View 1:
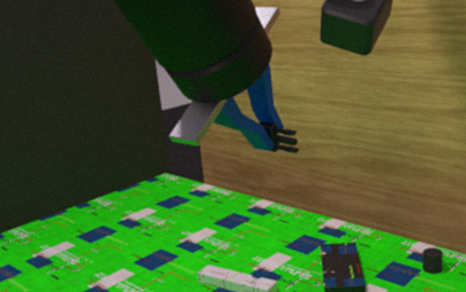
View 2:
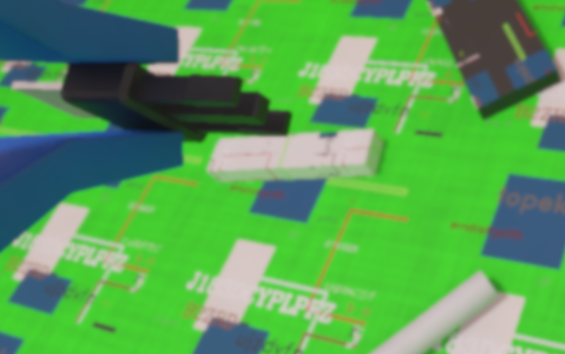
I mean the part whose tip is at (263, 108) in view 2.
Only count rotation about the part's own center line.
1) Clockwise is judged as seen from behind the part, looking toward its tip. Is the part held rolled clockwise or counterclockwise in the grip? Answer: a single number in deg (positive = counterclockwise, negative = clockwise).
+22
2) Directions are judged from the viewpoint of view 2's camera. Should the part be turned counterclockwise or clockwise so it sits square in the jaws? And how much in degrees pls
22 degrees counterclockwise
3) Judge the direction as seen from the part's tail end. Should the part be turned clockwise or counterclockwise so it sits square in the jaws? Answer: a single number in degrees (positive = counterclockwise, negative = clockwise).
-22
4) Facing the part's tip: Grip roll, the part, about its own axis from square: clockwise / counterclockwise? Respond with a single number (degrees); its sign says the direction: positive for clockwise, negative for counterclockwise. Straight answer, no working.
+22
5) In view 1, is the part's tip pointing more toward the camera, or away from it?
Toward
